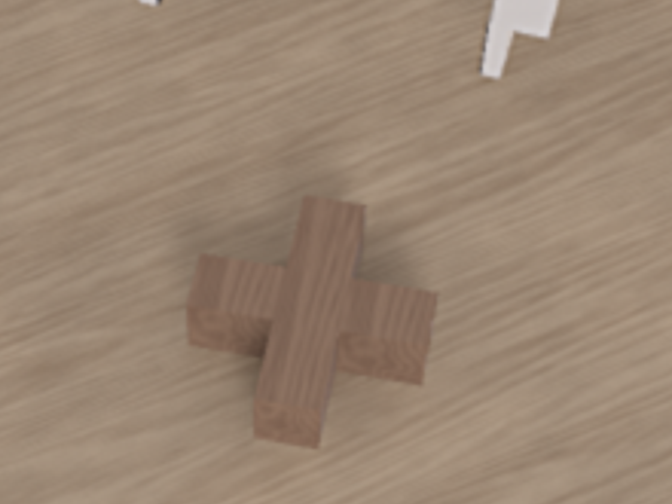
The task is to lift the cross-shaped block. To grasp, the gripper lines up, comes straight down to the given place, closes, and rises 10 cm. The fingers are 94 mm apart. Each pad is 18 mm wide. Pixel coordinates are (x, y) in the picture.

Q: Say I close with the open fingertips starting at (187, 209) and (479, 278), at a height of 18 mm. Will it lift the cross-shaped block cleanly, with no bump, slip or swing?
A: Yes.
